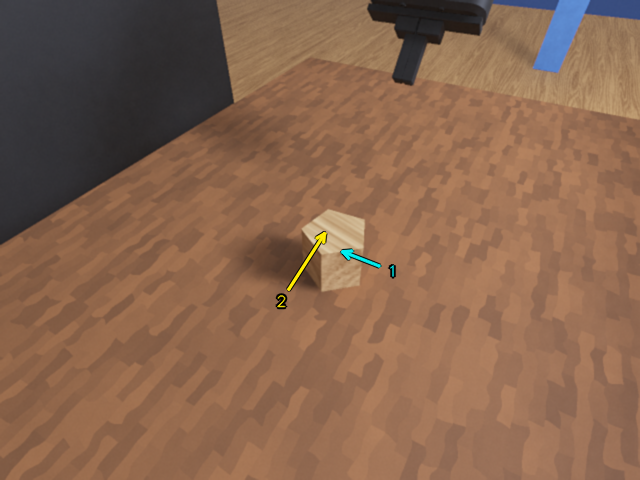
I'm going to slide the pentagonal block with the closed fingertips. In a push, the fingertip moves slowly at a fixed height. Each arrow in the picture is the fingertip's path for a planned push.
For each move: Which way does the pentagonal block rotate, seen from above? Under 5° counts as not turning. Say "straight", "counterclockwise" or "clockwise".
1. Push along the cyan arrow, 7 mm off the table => counterclockwise
